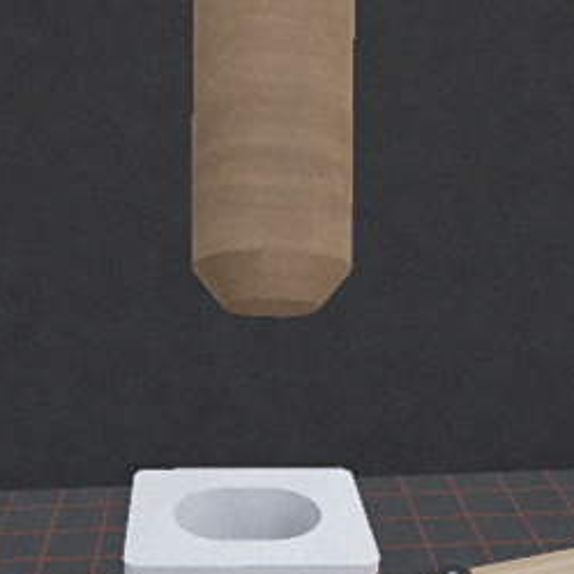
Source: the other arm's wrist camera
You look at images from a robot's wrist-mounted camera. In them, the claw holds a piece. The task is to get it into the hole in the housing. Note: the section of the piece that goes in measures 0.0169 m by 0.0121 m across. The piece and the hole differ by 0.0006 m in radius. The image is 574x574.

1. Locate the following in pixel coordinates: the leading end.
[271, 307]
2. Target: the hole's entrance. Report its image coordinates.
[247, 512]
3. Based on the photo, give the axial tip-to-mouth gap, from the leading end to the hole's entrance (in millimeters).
25
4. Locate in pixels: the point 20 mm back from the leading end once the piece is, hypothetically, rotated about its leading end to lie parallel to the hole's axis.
[279, 94]
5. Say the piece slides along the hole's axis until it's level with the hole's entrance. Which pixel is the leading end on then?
[264, 512]
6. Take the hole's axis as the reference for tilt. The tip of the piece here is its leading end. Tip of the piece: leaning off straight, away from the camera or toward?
Toward
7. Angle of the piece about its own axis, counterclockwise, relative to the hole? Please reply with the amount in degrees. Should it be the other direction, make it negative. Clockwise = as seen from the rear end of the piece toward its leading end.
9
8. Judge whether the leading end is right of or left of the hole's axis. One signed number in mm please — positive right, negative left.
2
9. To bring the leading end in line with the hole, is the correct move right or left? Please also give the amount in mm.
2 mm left
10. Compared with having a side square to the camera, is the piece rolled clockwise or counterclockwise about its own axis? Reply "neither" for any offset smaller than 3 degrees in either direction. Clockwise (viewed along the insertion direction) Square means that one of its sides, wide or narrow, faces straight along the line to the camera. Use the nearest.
counterclockwise
